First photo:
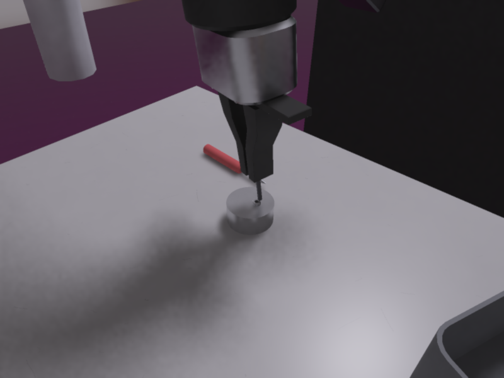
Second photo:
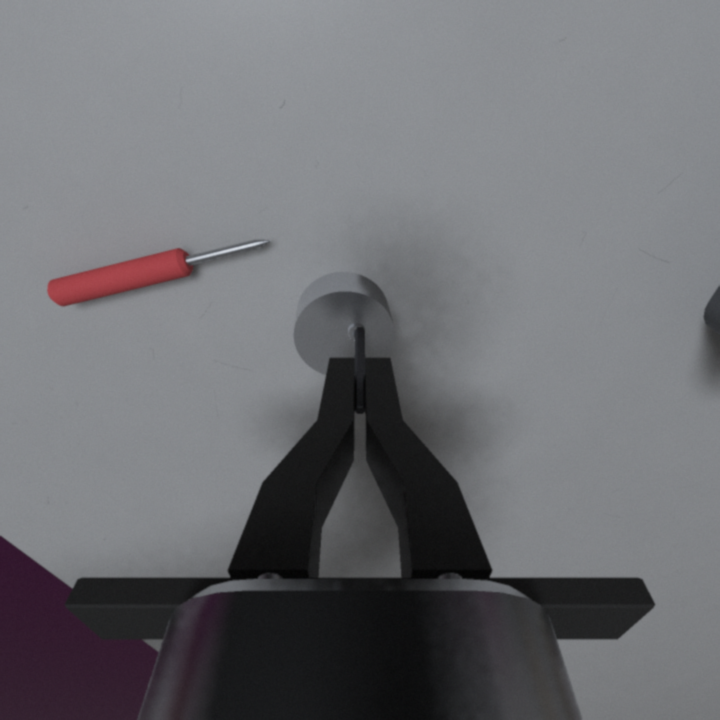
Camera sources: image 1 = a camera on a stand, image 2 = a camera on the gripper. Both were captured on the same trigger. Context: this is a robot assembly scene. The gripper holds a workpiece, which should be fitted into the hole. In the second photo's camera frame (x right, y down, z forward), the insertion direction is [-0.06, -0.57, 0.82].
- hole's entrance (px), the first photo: (256, 201)
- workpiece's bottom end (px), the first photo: (260, 199)
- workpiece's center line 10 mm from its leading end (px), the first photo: (259, 191)
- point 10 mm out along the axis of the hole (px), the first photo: (256, 193)
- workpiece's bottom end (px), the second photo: (360, 330)
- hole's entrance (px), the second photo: (356, 333)
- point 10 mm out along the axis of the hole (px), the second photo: (358, 346)
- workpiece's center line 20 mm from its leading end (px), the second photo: (360, 359)
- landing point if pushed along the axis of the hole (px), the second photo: (359, 327)
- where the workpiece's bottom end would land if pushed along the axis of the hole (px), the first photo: (260, 201)

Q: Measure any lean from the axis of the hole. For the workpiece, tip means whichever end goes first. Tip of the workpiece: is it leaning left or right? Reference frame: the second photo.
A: Right.

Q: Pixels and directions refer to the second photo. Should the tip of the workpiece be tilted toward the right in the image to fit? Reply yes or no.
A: no

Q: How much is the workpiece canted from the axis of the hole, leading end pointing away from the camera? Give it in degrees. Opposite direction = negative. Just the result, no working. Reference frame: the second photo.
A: -4

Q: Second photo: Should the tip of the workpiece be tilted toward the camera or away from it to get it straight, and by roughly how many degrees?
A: Away from the camera, 4°

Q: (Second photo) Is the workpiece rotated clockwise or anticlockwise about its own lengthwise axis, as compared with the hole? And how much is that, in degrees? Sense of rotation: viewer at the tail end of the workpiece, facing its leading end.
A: Unclear from this view: probably between 9 degrees clockwise and 19 degrees anticlockwise. I'd look again from closer, or from another side.

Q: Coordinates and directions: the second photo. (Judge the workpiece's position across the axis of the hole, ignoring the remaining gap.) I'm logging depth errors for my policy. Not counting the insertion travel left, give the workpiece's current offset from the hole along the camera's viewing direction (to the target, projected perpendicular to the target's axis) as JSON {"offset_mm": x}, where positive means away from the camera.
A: {"offset_mm": -3}

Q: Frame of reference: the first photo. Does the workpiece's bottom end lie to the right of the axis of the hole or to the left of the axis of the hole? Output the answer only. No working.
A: right
